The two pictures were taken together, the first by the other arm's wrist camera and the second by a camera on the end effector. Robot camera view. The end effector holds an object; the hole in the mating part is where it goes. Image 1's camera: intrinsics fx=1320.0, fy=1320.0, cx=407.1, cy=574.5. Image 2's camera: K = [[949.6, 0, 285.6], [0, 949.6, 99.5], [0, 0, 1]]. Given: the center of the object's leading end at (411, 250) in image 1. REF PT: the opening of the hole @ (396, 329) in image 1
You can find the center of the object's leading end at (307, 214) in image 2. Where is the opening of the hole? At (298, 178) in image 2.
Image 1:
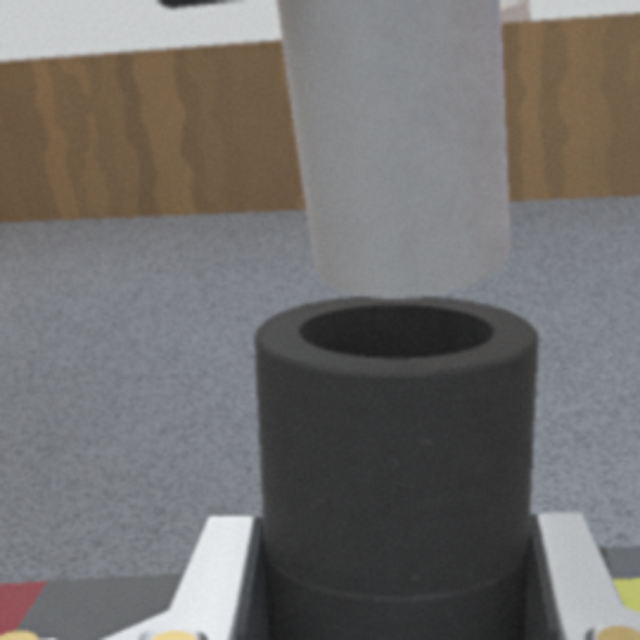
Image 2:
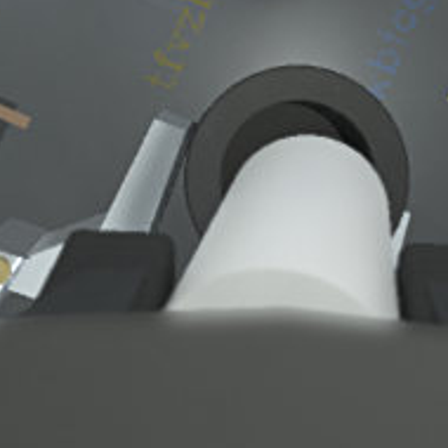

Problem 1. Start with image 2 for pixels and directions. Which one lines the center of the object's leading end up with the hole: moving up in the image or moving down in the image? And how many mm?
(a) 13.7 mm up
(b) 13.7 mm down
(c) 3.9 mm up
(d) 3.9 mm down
c

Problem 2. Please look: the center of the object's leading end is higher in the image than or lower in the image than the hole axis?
Lower

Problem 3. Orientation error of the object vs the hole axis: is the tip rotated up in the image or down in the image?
Up

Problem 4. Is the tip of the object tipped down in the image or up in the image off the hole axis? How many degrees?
Up, 11°
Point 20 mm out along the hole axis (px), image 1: (396, 137)
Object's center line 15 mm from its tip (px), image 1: (398, 106)
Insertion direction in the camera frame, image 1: [0.00, 0.90, 0.44]
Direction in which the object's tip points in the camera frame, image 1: [0.09, 0.77, 0.64]
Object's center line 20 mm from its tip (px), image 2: (296, 268)
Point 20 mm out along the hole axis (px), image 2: (316, 189)
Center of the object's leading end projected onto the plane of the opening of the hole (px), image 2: (299, 207)
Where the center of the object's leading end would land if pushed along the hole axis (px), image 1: (411, 339)

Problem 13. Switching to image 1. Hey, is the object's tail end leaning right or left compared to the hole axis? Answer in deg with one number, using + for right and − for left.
-5
